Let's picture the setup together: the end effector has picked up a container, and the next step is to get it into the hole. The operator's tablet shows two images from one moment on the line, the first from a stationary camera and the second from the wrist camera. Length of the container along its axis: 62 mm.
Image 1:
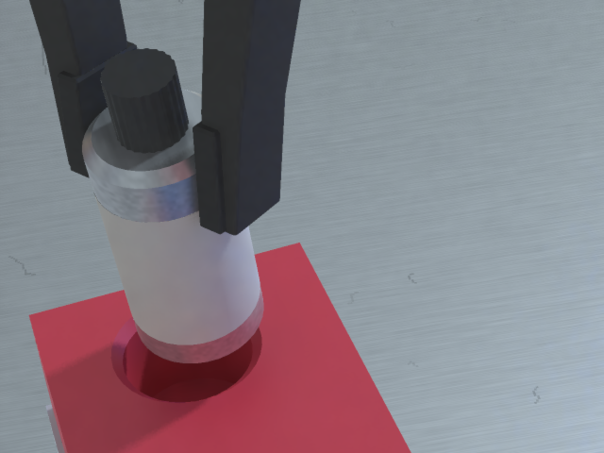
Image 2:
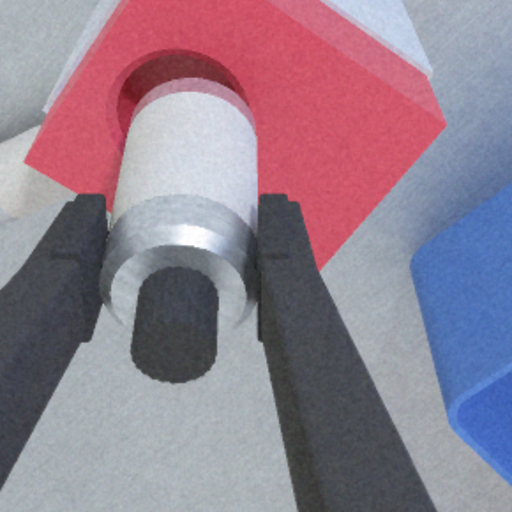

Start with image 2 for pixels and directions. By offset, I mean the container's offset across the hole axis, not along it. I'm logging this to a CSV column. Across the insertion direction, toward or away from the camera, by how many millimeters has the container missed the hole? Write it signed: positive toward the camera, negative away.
2

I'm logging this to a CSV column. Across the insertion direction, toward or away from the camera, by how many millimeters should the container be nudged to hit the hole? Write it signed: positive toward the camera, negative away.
-2

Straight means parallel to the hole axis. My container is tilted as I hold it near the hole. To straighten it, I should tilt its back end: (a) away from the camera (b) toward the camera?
b

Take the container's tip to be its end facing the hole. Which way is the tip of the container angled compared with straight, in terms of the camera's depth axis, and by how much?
Toward the camera, 6°

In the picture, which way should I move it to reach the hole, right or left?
left

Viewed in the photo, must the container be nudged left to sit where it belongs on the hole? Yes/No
Yes

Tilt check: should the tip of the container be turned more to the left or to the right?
right

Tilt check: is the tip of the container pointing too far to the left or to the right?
left
